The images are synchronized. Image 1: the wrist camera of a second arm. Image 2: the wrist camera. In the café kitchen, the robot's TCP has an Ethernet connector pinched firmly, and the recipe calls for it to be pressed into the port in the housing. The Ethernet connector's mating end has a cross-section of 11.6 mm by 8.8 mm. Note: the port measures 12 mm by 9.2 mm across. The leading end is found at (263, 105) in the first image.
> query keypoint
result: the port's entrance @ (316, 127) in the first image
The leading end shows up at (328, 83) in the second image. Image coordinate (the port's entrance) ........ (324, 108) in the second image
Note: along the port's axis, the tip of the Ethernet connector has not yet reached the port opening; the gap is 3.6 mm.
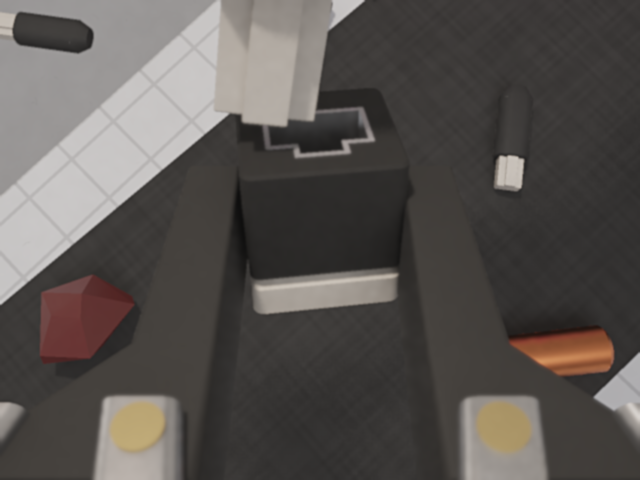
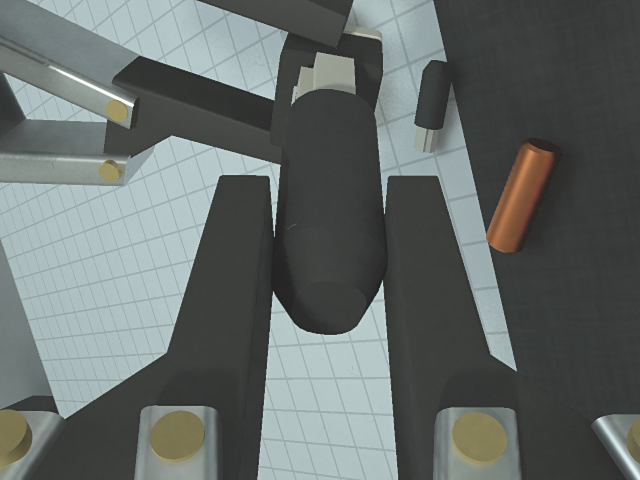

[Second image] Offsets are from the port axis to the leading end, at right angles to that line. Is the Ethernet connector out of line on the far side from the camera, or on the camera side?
On the camera side, 6 mm.
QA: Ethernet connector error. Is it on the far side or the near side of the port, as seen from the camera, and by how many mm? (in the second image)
Near side, 6 mm
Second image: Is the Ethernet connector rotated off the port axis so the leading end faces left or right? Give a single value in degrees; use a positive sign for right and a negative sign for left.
-5
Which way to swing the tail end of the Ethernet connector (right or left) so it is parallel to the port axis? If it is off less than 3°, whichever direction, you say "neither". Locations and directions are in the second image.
Left
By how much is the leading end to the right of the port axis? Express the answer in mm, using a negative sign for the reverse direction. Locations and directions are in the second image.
0
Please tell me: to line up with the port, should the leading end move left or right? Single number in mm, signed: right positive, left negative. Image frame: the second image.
0
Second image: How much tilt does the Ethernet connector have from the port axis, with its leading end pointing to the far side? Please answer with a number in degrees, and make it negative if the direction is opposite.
-10
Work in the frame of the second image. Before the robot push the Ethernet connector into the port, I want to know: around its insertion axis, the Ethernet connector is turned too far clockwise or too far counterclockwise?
Too far clockwise
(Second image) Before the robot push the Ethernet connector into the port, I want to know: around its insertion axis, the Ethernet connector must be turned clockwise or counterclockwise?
Counterclockwise
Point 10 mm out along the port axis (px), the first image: (315, 52)
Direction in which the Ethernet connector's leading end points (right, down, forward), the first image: [-0.15, 0.82, 0.56]
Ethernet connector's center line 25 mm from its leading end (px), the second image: (328, 169)
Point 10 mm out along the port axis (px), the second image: (320, 130)
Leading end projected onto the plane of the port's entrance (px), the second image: (329, 76)
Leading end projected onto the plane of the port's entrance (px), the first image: (264, 131)
